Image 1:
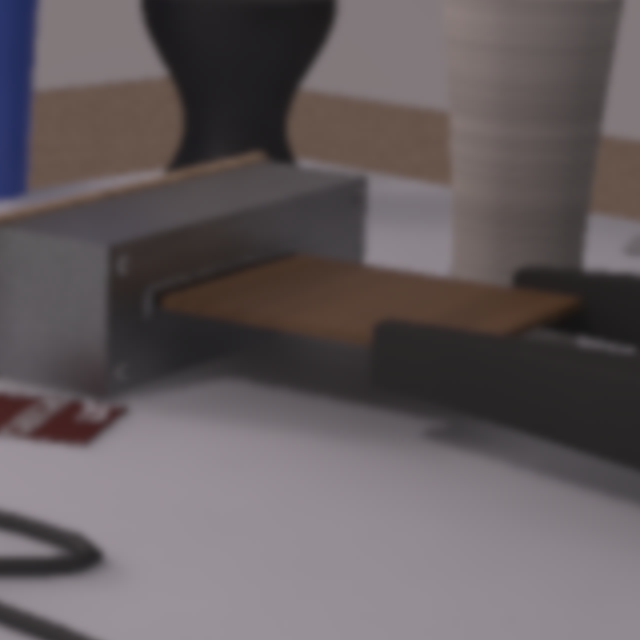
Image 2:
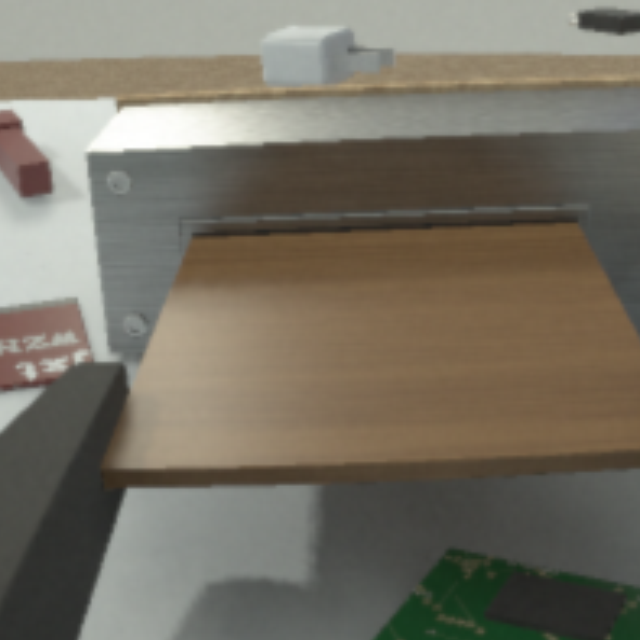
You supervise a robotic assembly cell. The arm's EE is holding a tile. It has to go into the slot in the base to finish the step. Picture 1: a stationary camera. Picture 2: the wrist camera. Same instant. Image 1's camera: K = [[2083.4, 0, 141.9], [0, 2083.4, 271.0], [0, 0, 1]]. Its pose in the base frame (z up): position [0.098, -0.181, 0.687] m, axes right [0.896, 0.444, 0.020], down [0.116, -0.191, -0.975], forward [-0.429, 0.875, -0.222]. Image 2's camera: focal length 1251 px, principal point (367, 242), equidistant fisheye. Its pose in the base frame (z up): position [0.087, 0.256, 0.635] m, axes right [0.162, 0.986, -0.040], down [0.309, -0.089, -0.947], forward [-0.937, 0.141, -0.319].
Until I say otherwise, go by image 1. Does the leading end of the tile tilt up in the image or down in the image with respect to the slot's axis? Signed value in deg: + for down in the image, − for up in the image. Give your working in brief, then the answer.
Leading end at (233, 278)
50 mm back along its center line: (410, 309)
If it were straight, that would be at (409, 309)
The difference has a component of 0.6 px up in the image
At about 4.2 px/mm, that's 0.6 / 4.2 = 0.1 mm
Its tail end leans asin(0.1 / 50) = 0° that way
Answer: 0
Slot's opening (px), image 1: (227, 278)
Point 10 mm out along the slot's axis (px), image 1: (261, 283)
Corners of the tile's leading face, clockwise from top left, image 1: (161, 296), (299, 253), (299, 262), (161, 307)
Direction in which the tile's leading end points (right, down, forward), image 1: [-0.82, -0.14, 0.56]
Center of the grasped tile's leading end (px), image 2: (384, 237)
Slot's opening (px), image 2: (384, 234)
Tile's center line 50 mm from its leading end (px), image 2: (392, 359)
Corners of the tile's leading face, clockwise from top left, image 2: (192, 237), (575, 222), (575, 236), (194, 252)
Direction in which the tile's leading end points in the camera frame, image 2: [-0.01, -0.32, 0.95]
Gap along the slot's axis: 1.8 mm
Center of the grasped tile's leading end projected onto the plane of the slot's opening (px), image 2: (384, 233)
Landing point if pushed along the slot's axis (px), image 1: (227, 277)
